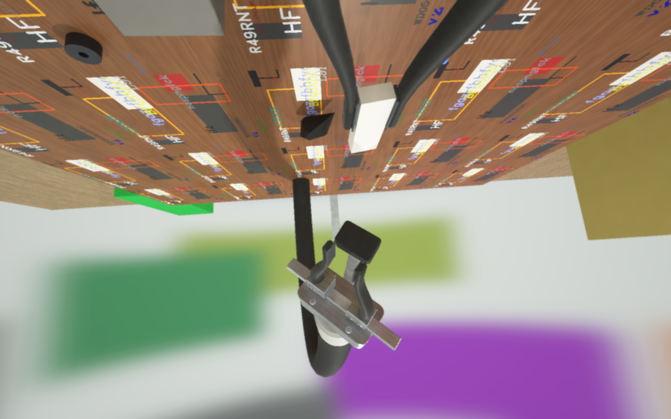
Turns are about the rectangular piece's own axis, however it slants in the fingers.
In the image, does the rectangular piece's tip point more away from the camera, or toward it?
Away

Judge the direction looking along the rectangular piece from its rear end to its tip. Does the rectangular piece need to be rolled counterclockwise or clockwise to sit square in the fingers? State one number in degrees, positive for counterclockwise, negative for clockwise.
-8.2
